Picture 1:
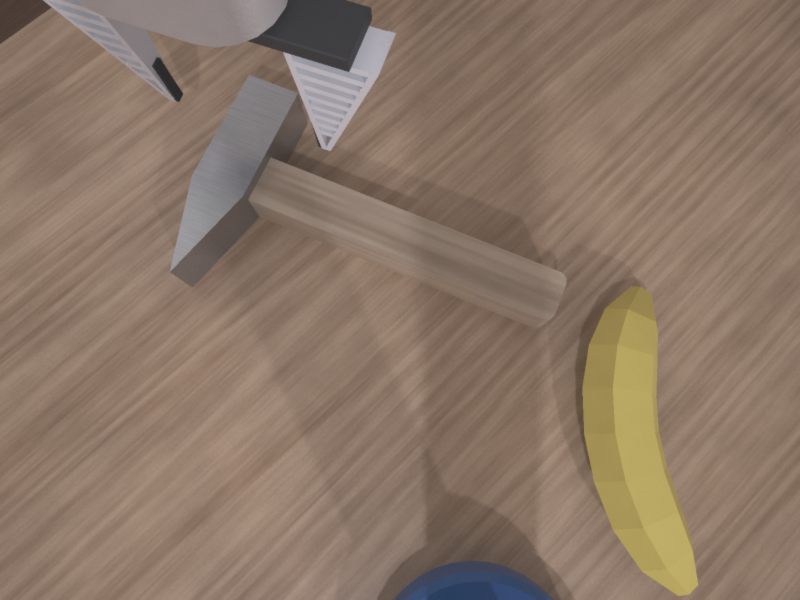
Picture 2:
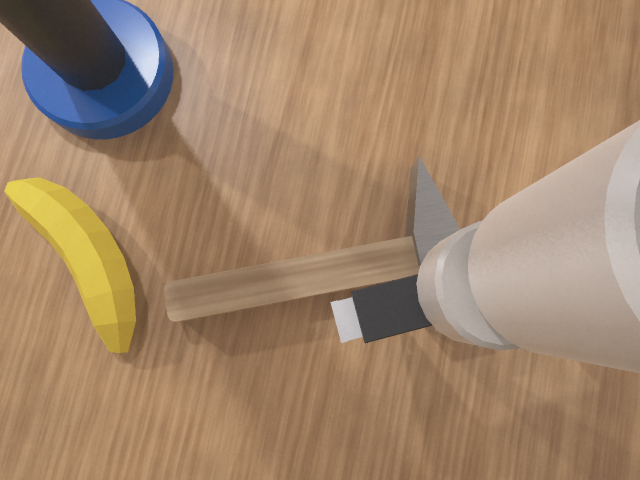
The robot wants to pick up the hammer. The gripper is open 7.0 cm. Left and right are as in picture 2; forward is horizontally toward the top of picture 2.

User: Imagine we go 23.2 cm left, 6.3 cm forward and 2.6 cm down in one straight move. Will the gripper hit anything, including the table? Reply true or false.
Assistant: true
